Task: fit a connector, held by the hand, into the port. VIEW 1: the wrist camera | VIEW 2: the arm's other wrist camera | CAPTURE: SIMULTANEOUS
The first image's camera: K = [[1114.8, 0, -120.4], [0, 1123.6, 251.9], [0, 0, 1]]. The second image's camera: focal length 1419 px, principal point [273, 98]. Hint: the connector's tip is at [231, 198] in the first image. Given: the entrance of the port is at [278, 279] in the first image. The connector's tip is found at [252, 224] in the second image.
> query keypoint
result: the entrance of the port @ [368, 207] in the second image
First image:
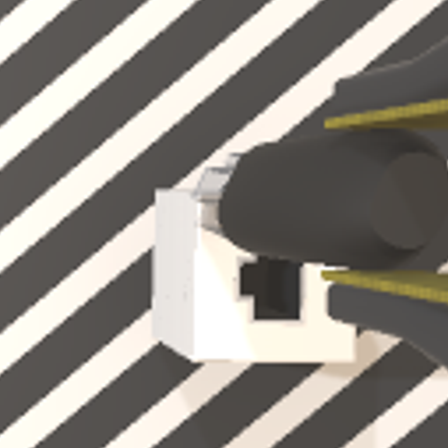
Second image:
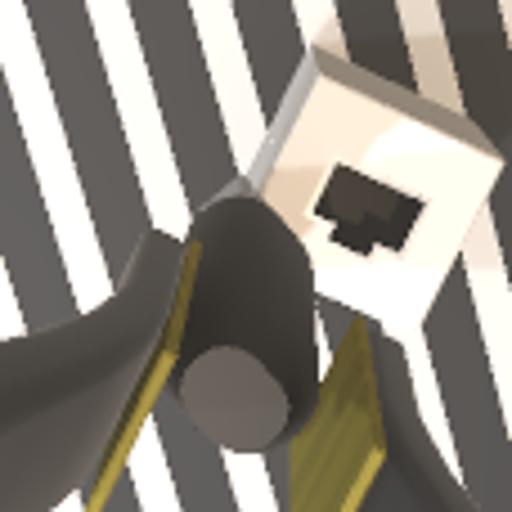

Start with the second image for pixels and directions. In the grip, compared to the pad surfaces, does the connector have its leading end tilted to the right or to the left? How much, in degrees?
0.0°
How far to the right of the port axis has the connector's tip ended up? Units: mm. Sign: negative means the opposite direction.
-14.5
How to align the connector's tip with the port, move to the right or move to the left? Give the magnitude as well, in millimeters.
14.5 mm right
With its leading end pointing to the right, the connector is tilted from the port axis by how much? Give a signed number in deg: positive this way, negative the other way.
+1.5
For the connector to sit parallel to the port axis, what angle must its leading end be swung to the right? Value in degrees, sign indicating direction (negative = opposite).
-1.5
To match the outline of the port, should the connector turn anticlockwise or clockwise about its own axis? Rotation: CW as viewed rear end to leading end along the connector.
Anticlockwise
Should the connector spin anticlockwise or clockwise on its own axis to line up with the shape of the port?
Anticlockwise
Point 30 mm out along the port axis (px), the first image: [364, 305]
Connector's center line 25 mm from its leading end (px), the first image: [293, 199]
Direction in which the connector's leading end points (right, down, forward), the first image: [0.00, -0.05, 1.00]
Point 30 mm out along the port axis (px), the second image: [393, 283]
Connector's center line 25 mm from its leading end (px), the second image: [246, 285]
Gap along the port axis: 0.8 mm
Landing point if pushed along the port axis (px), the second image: [252, 223]
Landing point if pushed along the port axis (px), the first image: [229, 198]
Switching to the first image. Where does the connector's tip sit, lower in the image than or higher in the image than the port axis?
Higher
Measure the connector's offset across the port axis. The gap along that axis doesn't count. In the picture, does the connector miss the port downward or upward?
It misses upward in the picture.
